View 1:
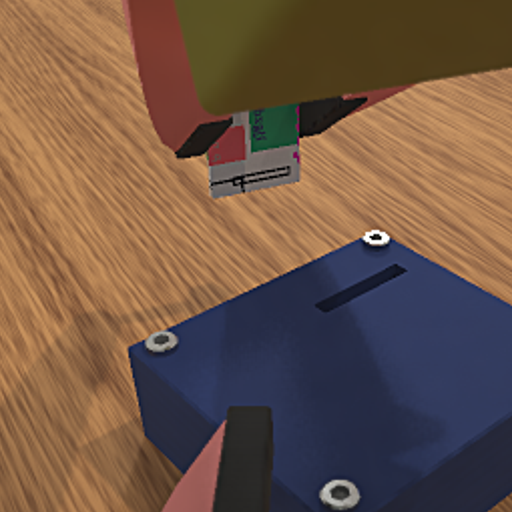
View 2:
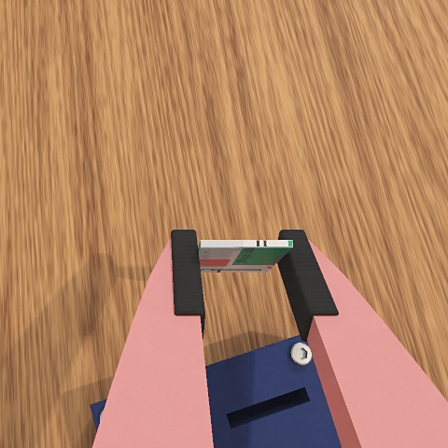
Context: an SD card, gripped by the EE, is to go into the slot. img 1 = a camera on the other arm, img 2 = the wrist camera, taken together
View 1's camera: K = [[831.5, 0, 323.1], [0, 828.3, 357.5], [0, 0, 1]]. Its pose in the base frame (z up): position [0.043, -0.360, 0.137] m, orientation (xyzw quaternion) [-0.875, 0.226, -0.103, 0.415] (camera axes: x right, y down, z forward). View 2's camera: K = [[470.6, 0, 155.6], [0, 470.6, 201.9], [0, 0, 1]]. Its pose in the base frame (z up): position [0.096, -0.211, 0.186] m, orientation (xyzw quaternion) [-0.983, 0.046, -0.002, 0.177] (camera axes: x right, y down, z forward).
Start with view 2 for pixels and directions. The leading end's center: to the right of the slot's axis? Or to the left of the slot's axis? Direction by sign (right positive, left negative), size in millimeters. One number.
-10.7
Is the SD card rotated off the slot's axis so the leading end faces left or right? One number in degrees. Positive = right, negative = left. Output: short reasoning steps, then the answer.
Leading end at (229,269)
30 mm back along its center line: (245,245)
If it were straight, that would be at (244,244)
The difference has a component of 0.5 px right
At about 3.79 px/mm, that's 0.5 / 3.79 = 0.1 mm
Its tail end leans asin(0.1 / 30) = 0° that way
=> 0
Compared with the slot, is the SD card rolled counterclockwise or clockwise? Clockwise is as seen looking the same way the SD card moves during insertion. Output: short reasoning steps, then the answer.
Across its leading end, its midline runs from (192,269) to (266,269)
Matched to the slot, that would run from (194,280) to (264,258)
So it's rolled about 17° clockwise
=> clockwise
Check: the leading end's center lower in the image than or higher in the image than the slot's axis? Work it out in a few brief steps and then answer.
Leading end at (229,269), slot at (268,407)
Gap along the axis ≈ 7.9 mm
Pushed straight in, it lands at (226,274)
Its miss has a component of 133.4 px toward the top of the picture
Scale that way ≈ 3.21 px/mm
Offset = 133.4 / 3.21 = 41.6 mm
=> higher
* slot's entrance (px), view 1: (362,287)
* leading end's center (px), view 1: (255,188)
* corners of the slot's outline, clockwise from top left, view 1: (313,305), (395,263), (408,270), (325,313)
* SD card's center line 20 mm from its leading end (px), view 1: (251,115)
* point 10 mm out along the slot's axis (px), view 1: (363,251)
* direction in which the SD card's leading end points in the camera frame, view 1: [0.00, 0.77, 0.64]
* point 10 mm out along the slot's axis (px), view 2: (275,409)
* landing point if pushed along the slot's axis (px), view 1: (257,215)
